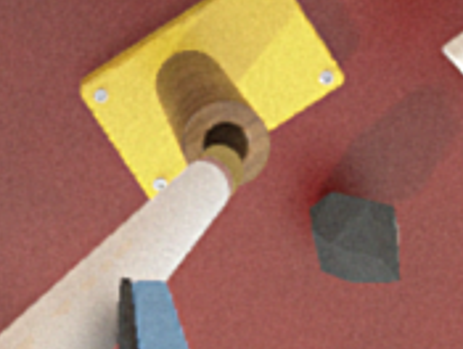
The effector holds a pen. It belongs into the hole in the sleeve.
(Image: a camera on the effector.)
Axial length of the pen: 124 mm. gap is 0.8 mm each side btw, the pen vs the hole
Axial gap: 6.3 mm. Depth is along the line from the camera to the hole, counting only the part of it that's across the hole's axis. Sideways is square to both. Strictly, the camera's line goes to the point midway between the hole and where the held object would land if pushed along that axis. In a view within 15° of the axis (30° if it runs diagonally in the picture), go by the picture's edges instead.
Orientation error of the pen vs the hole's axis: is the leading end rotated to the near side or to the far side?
far side
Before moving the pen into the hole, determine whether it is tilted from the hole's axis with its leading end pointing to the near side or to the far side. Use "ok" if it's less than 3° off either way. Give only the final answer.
far side
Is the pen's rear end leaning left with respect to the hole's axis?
yes
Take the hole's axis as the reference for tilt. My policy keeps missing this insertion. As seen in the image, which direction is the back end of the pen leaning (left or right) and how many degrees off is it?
Left, 19 degrees
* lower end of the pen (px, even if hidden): x=222, y=167
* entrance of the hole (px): x=226, y=145
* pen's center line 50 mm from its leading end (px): x=156, y=238
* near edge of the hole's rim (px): x=215, y=125
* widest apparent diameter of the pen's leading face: 39 px
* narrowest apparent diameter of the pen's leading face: 32 px
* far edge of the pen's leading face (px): x=230, y=185
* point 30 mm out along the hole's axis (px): x=265, y=210
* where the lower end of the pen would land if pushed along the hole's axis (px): x=216, y=154
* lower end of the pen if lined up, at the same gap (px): x=233, y=157
